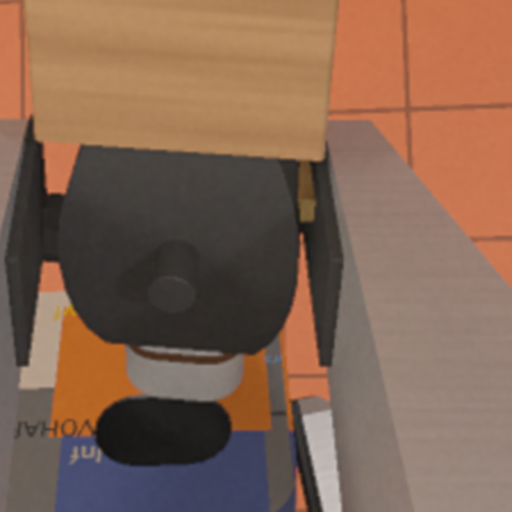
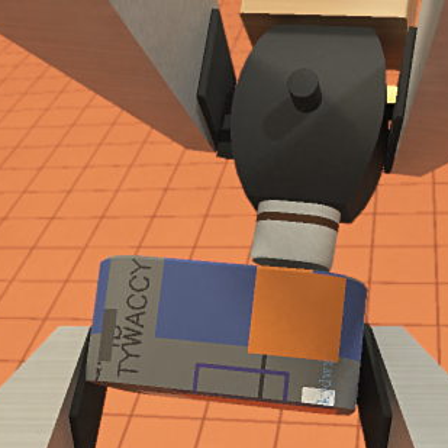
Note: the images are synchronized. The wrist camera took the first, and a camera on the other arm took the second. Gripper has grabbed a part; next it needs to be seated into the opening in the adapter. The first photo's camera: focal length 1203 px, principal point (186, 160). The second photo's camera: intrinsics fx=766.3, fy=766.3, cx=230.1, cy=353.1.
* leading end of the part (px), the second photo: (290, 265)
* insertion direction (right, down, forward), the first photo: [0.04, 0.80, 0.60]
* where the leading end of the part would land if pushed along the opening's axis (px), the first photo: (186, 398)
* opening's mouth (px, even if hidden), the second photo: (269, 284)
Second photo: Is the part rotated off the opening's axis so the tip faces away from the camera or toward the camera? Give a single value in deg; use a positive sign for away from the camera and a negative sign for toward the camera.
0
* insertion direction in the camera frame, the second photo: [-0.11, 0.99, -0.10]
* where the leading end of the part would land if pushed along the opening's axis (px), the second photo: (287, 291)
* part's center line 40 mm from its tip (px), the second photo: (330, 17)
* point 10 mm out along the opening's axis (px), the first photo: (157, 363)
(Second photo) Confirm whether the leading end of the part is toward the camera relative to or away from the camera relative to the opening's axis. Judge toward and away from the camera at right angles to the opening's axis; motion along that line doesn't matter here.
away
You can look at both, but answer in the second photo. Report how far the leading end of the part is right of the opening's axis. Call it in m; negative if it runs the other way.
0.003
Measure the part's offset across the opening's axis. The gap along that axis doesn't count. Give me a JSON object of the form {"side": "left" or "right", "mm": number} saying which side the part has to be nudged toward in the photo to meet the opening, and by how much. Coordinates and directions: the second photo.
{"side": "left", "mm": 3}
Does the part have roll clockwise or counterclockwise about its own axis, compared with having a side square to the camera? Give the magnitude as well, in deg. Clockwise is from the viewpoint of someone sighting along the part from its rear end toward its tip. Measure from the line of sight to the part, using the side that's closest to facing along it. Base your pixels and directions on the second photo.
clockwise, 11°
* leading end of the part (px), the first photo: (184, 373)
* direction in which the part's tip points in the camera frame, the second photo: [-0.16, 0.98, -0.09]
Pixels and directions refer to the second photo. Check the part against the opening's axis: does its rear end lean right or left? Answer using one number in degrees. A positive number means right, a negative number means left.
3
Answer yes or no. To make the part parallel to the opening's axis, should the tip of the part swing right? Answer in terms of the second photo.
yes
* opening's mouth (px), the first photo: (163, 428)
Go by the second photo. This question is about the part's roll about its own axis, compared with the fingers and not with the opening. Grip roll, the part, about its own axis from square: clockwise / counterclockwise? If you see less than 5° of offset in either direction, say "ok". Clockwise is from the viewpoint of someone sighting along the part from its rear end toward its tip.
clockwise
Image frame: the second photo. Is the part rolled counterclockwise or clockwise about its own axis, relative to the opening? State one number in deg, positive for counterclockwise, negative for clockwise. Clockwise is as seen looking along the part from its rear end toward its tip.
-6
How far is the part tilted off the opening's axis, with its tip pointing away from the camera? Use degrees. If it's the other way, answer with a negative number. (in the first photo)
0
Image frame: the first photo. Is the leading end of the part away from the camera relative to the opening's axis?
yes
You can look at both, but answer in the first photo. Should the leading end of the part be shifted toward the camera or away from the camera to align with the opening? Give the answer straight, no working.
toward
